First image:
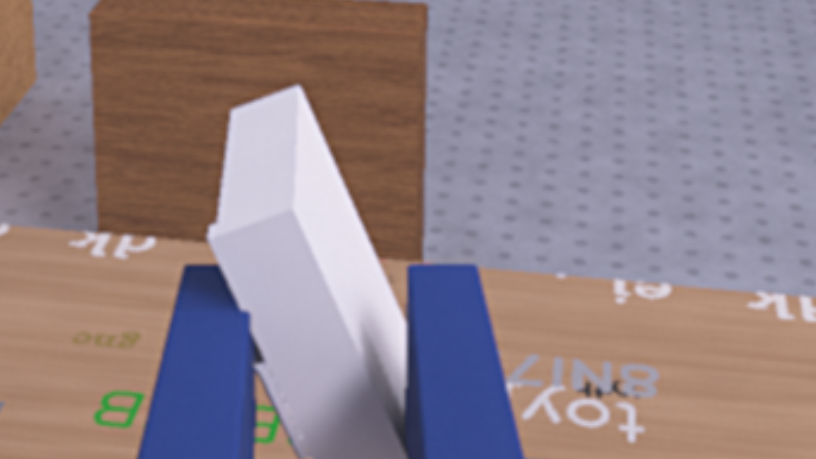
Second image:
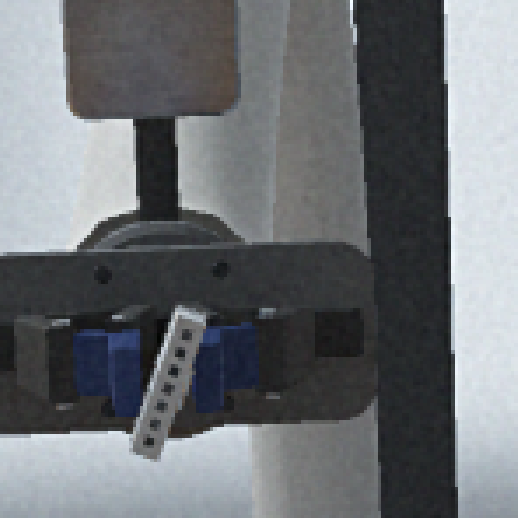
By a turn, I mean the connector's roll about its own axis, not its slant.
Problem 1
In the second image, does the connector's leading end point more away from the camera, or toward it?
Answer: Toward
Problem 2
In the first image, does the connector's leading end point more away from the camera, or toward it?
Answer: Away
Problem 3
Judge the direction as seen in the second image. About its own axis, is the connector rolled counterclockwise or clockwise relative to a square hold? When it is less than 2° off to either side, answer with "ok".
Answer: Clockwise
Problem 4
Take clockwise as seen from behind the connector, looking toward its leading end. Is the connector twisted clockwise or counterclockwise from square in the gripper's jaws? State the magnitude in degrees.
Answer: Counterclockwise, 22°
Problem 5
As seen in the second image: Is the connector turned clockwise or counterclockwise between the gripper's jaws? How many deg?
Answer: Clockwise, 22°
